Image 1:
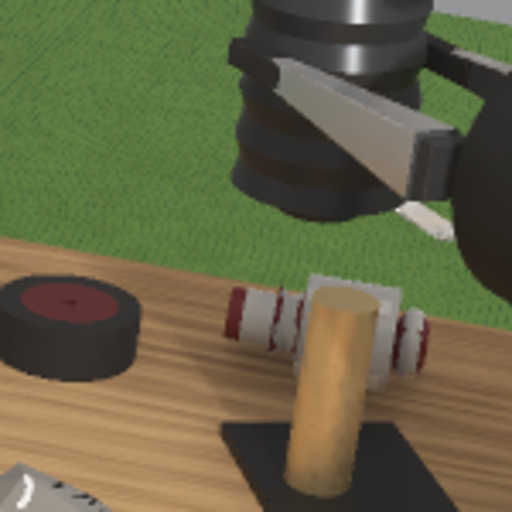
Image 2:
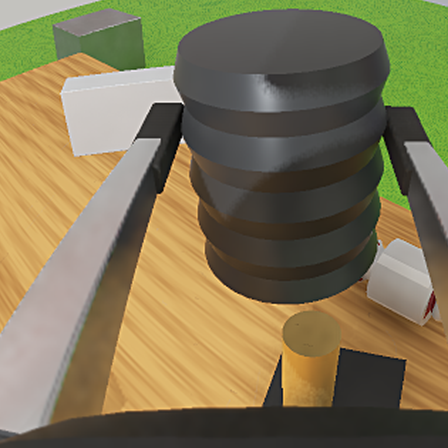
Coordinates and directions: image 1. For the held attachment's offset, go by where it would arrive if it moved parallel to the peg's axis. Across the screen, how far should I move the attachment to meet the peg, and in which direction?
13 mm to the right
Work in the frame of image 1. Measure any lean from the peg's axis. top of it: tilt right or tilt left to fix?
right
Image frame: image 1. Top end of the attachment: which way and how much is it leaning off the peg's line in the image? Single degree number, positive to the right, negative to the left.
-3°
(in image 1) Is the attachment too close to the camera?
No.
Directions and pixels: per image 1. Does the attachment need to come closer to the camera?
Yes.
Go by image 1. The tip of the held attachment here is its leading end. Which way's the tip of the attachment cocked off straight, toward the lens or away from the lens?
Away
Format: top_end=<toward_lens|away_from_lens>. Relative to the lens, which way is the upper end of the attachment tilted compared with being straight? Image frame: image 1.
top_end=toward_lens
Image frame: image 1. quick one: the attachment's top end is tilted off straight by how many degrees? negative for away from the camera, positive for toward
+2°
